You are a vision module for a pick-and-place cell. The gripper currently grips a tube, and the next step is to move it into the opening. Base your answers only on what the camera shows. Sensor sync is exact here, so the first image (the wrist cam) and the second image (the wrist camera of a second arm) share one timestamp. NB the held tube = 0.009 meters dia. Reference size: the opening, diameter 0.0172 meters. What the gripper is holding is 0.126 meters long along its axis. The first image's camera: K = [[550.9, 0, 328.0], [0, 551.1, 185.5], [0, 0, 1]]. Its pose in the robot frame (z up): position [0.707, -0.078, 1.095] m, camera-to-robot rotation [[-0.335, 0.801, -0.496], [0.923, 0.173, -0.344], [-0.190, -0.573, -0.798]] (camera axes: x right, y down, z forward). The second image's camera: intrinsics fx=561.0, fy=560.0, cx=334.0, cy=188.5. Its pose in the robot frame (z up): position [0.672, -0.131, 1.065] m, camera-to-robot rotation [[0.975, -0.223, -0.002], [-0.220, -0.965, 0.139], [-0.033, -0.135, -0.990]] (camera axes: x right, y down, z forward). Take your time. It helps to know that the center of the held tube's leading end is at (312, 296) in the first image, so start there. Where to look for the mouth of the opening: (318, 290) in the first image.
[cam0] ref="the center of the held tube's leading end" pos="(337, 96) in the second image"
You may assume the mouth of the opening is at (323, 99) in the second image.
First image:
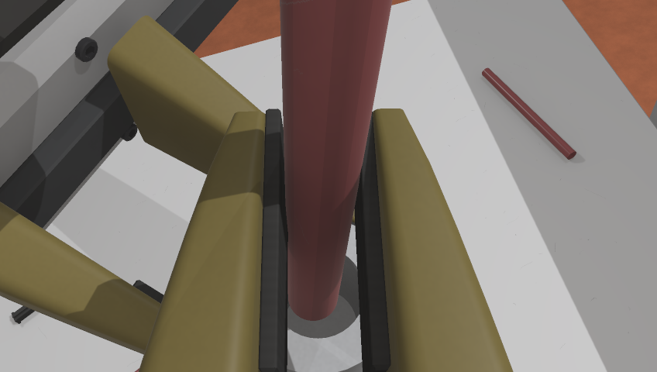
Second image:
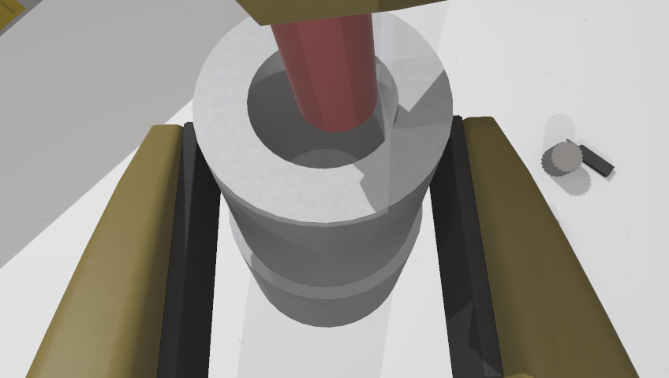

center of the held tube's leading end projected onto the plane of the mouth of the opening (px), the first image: (313, 298)
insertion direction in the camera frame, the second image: [0.00, 0.38, 0.93]
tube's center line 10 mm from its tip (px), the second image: (326, 42)
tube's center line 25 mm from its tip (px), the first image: (317, 233)
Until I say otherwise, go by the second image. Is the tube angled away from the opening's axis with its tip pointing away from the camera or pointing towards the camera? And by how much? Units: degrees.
0.8° away
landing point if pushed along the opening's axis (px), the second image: (337, 100)
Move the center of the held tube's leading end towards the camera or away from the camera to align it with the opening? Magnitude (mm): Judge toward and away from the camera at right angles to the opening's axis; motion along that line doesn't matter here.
0 mm
